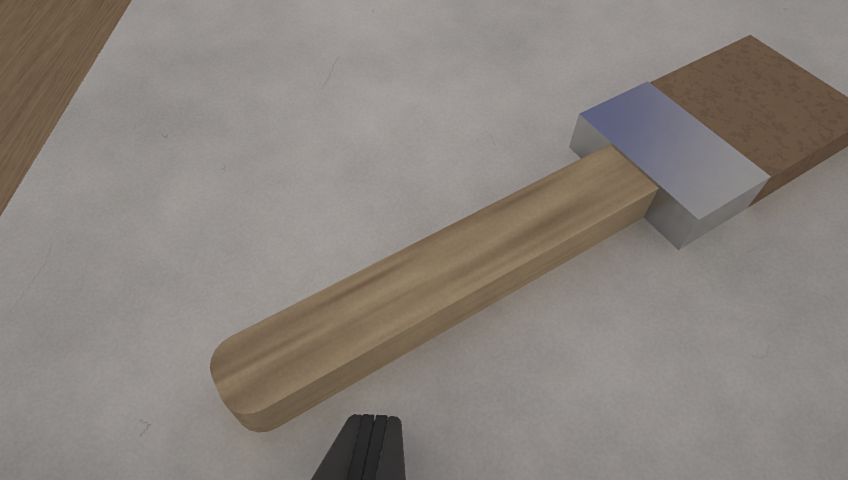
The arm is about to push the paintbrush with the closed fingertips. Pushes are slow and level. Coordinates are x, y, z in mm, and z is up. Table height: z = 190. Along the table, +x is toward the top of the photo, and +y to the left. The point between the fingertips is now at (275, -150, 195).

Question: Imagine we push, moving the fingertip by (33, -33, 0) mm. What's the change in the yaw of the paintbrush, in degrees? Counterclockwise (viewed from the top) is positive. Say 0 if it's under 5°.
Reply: 0

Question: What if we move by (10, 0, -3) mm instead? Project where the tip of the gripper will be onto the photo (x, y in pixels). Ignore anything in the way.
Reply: (378, 379)

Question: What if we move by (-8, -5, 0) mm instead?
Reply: (398, 462)

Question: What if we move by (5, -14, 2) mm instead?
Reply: (443, 394)
